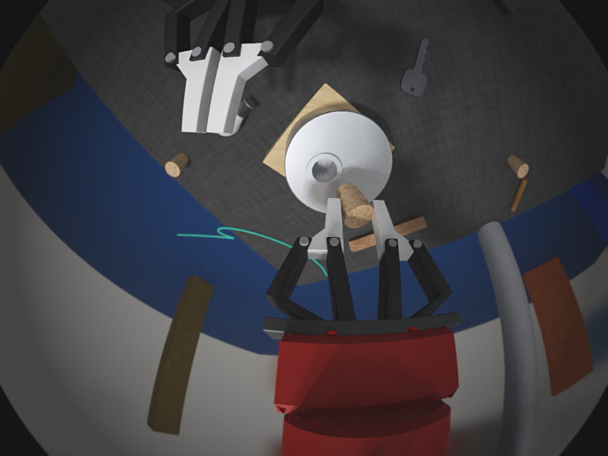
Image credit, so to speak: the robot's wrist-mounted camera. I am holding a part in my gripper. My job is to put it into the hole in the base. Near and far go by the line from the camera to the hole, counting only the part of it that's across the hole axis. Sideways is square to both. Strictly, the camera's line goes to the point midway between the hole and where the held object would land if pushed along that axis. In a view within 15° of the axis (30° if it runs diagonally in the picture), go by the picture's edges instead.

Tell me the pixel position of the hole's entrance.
(324,170)

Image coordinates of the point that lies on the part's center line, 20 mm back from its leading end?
(356,211)

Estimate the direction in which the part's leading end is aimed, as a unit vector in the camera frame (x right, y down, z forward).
[-0.19, -0.74, 0.65]

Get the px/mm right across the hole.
1.3

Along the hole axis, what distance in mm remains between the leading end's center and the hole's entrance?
20.3 mm

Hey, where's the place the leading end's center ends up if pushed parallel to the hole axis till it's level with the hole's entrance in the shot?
(340,179)

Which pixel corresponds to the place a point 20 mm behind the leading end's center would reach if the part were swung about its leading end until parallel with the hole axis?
(354,206)

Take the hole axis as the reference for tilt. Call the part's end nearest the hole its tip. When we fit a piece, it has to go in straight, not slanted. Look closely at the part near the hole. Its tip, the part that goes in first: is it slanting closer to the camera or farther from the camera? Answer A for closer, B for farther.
A

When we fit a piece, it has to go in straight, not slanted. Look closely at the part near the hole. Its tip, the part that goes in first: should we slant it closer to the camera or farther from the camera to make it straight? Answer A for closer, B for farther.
B

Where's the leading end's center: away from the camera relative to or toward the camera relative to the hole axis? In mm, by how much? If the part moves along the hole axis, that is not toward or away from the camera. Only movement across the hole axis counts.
away, 12.2 mm

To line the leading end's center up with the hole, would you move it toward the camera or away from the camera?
toward
